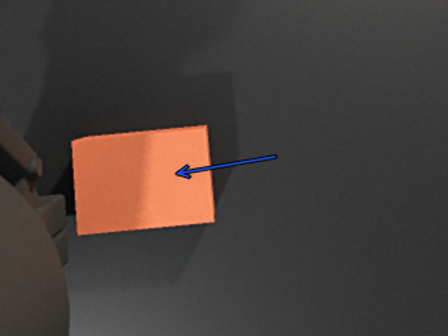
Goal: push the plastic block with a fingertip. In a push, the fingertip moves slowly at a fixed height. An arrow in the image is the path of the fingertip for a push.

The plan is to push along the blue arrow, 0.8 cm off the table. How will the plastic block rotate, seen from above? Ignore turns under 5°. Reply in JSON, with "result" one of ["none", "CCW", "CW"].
{"result": "none"}

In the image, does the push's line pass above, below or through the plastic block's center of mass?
Through it

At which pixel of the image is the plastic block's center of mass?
[146, 176]

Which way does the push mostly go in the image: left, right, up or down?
left
